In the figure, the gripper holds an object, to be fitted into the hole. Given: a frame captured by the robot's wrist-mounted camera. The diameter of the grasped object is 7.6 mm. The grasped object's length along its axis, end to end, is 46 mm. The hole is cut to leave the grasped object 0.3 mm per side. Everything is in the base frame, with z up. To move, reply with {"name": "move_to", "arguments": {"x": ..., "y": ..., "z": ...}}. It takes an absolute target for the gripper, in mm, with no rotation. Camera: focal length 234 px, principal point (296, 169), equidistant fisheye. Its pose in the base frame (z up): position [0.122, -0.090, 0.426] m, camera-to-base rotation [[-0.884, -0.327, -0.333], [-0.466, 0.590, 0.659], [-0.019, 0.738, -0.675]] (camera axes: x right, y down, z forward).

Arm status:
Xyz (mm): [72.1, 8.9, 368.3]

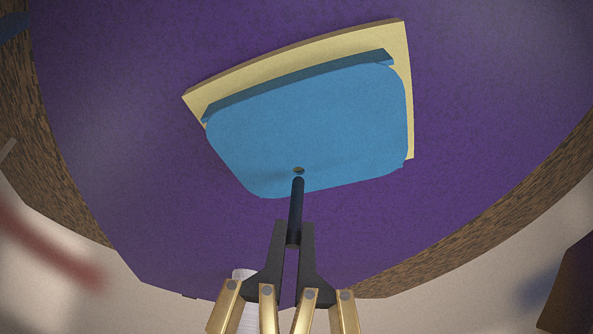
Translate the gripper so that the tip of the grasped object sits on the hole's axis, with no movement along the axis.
{"name": "move_to", "arguments": {"x": 72.9, "y": 8.0, "z": 368.3}}
